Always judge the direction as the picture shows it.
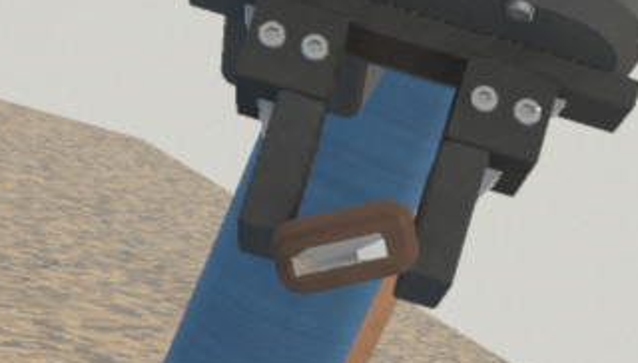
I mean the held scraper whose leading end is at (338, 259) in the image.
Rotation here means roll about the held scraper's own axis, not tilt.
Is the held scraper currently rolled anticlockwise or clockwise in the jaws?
anticlockwise

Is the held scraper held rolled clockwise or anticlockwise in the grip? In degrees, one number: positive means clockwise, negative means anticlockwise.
-29
